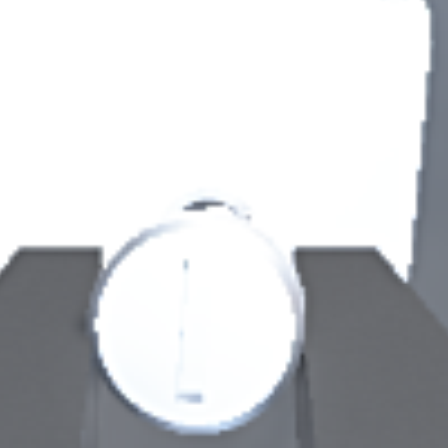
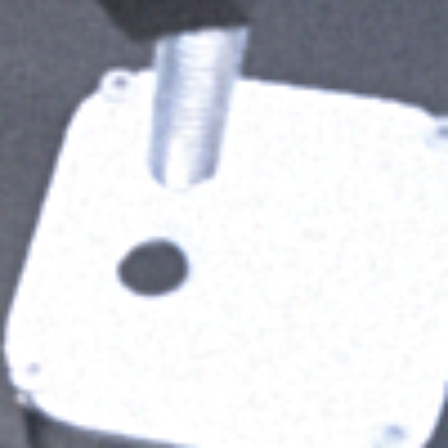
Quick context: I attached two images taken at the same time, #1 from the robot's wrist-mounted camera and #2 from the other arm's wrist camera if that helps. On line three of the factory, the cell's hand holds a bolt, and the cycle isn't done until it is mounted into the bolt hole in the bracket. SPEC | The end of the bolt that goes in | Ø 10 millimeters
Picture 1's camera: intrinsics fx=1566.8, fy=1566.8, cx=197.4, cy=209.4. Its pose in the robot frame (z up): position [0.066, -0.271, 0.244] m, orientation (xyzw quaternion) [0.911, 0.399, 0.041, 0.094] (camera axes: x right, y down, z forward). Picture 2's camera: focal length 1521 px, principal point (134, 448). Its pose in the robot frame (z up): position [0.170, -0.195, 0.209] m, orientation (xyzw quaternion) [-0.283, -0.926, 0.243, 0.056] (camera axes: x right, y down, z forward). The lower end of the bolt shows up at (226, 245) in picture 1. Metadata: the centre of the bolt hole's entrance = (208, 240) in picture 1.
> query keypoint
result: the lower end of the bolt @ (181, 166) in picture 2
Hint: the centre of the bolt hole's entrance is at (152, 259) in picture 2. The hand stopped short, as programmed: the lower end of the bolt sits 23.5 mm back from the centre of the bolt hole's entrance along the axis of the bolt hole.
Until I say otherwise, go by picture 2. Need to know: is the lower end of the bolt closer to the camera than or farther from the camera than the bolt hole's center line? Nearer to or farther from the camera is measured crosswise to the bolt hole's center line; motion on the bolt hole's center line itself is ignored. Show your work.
Picture 2: tip at (181, 166), bolt hole at (152, 259)
Picture 1: tip at (226, 245), bolt hole at (208, 240)
Let g be the gap along the axis, d the offset away from picture 2's camera, and s the offset to the right in picture 2
s ≈ 4.3 mm
In picture 2 it looks 11.4 mm out along the axis: 0.59 g + 0.81 d - 0.01 s = 11.4
In picture 1 it looks 2.3 mm across the axis (right is positive): -0.99 d - 0.14 s = 2.3
Solving: g = 23.4 mm, d = -2.9 mm
Final answer: Closer

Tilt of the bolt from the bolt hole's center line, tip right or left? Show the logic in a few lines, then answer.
Tip at (181, 166)
20 mm back along its center line: (200, 47)
If it were straight, that would be at (180, 54)
The difference has a component of 19.5 px right
At about 8.73 px/mm, that's 19.5 / 8.73 = 2.2 mm
Its tail end leans asin(2.2 / 20) = 6° that way, so its tip points left
Final answer: Left

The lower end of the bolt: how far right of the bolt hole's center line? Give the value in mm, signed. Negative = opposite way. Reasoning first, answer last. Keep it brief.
Tip at (181, 166), bolt hole at (152, 259)
Gap along the axis ≈ 23.5 mm
Pushed straight in, it lands at (183, 275)
Its miss has a component of 30.5 px right
Scale that way ≈ 7.15 px/mm
Offset = 30.5 / 7.15 = 4.3 mm
Final answer: +4.3
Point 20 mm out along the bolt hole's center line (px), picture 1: (209, 275)
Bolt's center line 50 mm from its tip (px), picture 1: (199, 315)
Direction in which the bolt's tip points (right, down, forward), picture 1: [0.07, -0.10, 0.99]
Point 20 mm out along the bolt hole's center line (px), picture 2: (148, 167)
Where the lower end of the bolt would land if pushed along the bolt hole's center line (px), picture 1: (223, 206)

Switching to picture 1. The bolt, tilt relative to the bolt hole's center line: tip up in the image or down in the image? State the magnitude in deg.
Down, 6°

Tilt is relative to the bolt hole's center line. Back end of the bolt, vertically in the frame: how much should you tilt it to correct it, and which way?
6°, down
